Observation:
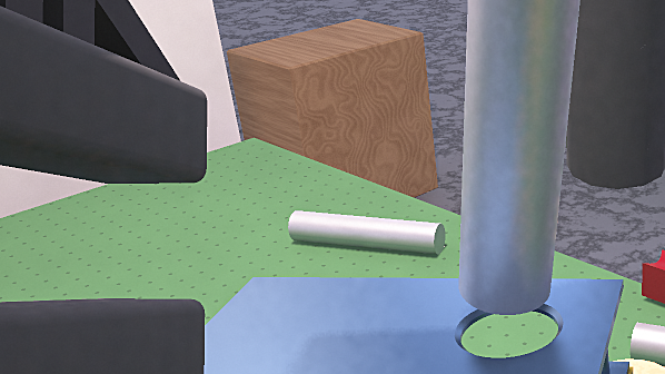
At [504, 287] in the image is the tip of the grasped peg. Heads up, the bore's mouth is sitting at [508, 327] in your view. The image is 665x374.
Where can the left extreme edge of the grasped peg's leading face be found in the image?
[458, 287]

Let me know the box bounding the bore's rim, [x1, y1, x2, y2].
[460, 302, 557, 354]

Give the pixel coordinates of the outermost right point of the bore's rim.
[557, 320]

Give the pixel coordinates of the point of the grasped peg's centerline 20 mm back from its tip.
[511, 188]

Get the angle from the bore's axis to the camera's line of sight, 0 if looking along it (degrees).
59

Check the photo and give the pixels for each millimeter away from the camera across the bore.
2.9

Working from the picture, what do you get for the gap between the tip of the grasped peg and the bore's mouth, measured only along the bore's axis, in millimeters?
5.8

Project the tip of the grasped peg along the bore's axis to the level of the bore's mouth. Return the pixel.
[508, 315]

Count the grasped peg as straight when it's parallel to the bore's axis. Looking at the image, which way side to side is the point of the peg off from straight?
Left

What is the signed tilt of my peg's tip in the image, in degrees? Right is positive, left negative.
-10°

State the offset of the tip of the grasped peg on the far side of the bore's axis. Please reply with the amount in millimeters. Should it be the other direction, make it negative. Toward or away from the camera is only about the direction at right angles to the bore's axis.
+4.2

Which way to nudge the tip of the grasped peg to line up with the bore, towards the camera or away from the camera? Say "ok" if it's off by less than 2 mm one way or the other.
towards

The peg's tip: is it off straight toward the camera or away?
Away, by 8°.

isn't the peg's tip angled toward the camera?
no
